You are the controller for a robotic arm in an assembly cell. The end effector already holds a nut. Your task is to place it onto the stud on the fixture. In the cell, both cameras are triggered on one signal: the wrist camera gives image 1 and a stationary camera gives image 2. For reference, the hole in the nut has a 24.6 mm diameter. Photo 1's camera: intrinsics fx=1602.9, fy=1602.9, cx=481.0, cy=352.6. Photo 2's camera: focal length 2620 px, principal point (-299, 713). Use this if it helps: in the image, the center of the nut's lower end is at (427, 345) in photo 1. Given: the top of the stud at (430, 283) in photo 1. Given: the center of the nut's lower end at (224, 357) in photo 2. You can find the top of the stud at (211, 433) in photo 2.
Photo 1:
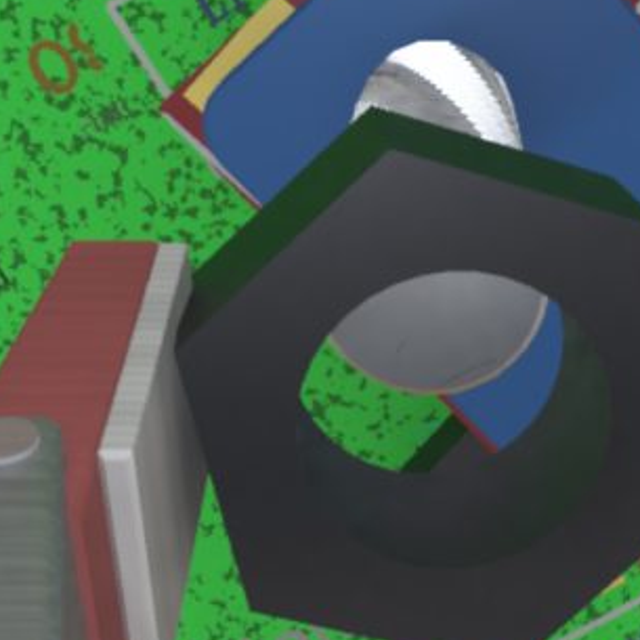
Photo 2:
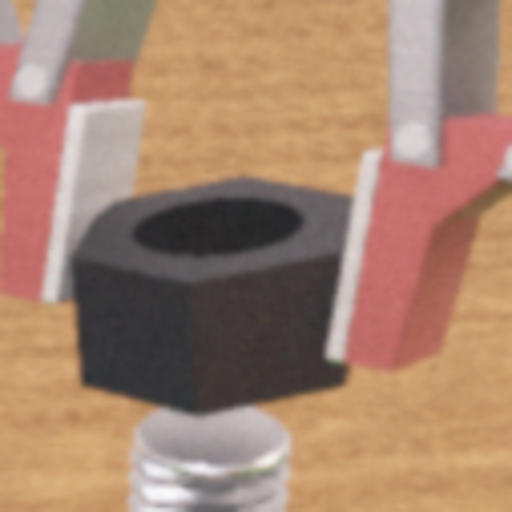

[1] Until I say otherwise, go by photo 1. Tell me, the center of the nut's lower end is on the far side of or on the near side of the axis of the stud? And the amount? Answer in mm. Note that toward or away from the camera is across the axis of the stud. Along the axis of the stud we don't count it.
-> Far side, 3 mm

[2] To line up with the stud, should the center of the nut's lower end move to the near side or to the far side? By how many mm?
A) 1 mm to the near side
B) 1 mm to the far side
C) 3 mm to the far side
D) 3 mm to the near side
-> D

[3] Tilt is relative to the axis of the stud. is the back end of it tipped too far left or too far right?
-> right

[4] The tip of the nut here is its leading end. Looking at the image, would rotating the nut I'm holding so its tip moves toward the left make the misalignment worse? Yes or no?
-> Yes
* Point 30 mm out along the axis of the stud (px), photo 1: (426, 385)
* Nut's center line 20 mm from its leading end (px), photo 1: (455, 423)
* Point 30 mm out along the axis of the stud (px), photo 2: (224, 246)
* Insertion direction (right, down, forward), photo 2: [0.05, 0.84, 0.54]
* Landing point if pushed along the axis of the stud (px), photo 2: (219, 426)
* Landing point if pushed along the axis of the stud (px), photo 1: (429, 309)

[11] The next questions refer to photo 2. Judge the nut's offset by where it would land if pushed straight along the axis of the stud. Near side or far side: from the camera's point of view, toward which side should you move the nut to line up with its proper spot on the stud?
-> Near side
